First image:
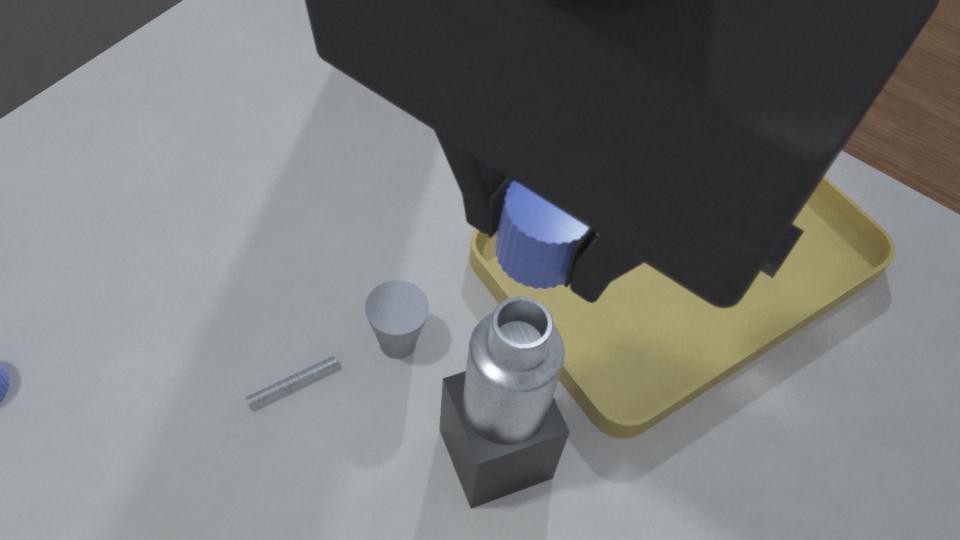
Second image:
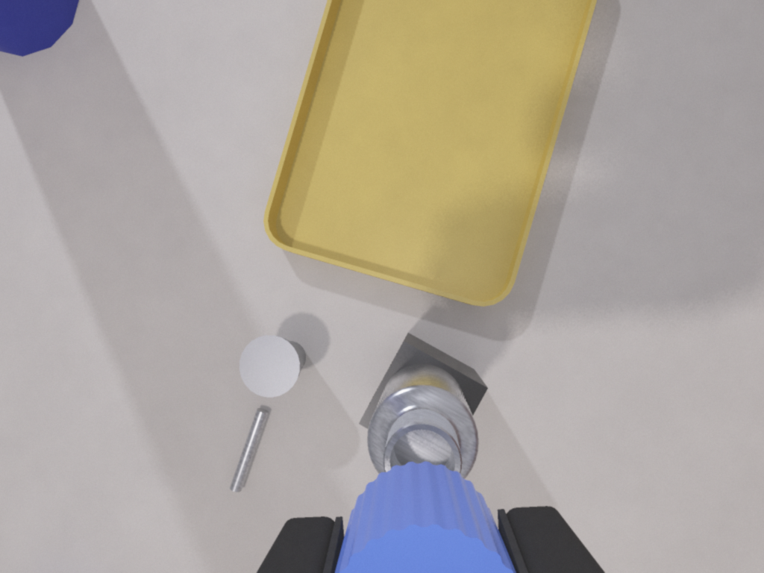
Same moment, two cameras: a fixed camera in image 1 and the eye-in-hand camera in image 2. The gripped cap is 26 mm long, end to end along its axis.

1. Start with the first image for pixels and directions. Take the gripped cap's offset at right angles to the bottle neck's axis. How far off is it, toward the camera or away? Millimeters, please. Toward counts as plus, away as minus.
-1.0 mm
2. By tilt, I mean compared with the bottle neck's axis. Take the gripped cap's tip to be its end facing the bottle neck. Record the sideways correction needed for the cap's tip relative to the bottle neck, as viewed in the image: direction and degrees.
Right, 2°
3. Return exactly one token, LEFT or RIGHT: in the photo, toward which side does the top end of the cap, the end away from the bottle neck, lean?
RIGHT
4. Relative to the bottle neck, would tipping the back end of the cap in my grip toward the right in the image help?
No
